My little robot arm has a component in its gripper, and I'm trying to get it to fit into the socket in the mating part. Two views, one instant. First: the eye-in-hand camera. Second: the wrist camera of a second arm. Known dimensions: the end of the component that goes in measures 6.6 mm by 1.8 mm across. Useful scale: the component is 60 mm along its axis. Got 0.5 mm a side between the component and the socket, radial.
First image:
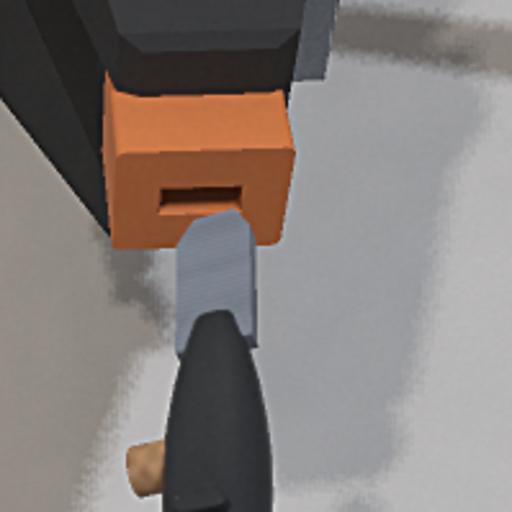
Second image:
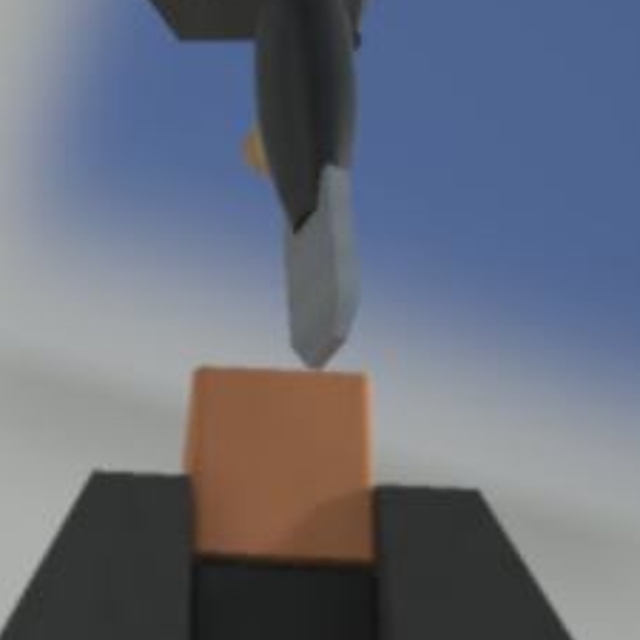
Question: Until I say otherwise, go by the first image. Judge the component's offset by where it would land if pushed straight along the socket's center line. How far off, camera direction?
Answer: 3.9 mm too close to the camera.
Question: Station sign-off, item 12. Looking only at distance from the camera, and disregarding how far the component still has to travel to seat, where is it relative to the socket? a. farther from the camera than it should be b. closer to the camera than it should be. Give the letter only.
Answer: b
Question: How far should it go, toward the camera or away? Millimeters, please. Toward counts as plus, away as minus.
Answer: -3.9 mm
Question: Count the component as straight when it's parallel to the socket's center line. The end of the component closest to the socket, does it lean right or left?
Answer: It leans right.
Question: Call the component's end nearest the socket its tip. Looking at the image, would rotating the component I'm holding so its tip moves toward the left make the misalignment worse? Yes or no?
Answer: No
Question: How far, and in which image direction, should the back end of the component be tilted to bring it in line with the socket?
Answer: 6.0° to the right
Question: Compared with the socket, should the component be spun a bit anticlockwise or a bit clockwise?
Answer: clockwise
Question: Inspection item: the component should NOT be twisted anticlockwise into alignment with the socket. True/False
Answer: True
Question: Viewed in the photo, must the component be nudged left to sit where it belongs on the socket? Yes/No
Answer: Yes
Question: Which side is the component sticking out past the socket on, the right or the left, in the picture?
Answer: right
